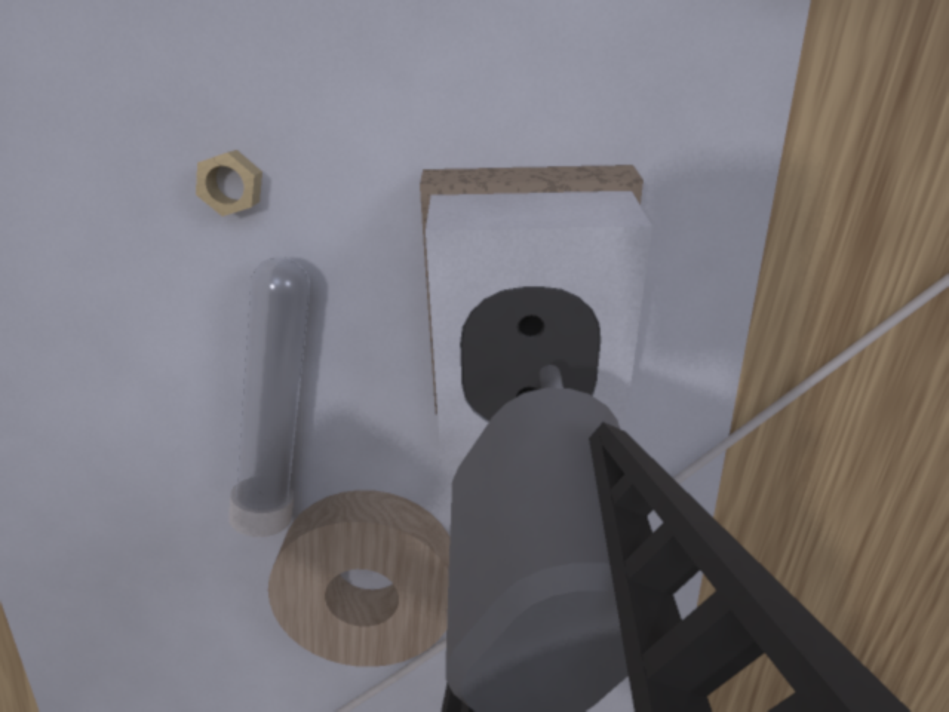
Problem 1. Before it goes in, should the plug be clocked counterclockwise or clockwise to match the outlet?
counterclockwise
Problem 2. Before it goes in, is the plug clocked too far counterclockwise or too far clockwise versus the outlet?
clockwise
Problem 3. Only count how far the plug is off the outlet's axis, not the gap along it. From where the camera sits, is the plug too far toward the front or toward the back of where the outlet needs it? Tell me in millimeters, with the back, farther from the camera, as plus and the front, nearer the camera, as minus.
+4.6 mm
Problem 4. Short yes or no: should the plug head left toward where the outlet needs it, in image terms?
No
